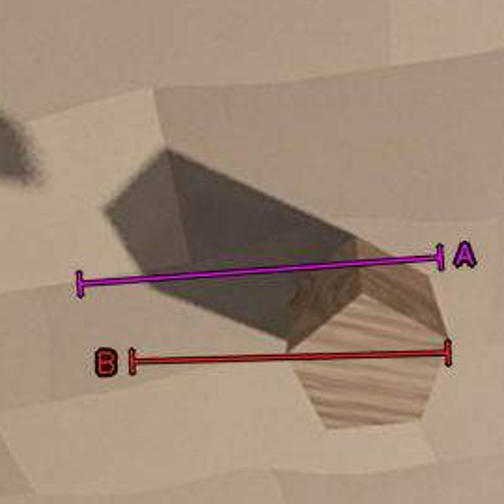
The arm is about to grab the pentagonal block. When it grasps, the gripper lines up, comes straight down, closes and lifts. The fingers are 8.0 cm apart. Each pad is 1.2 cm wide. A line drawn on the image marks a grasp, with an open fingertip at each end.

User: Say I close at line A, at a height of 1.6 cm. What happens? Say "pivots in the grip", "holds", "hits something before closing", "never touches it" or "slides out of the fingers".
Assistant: slides out of the fingers
